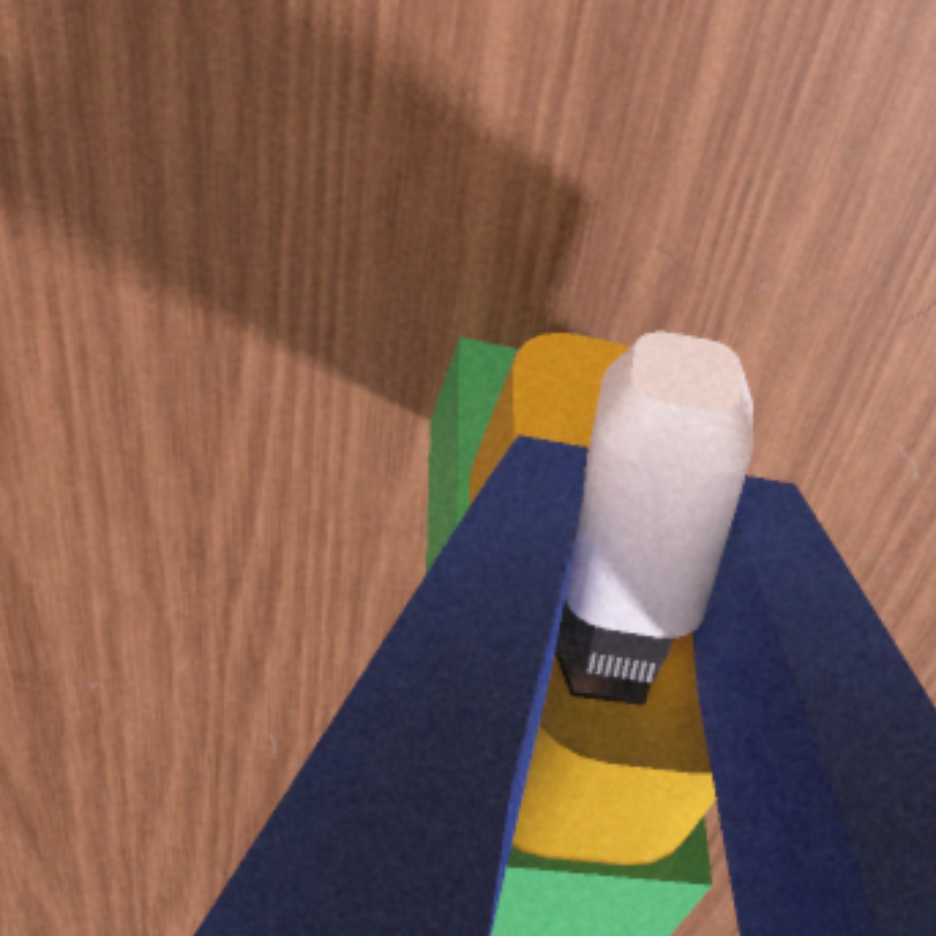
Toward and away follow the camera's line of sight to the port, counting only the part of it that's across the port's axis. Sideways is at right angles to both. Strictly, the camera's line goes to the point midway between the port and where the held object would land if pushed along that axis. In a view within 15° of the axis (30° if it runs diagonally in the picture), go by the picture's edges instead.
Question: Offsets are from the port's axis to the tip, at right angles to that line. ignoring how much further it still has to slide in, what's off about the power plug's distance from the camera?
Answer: it's too close
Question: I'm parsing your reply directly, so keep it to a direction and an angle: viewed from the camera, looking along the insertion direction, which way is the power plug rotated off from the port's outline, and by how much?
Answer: clockwise 10°
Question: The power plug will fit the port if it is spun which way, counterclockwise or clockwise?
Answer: counterclockwise
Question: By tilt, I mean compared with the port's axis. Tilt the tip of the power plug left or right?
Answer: Left
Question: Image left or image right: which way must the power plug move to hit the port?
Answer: Image left
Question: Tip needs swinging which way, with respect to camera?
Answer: Away from the camera.
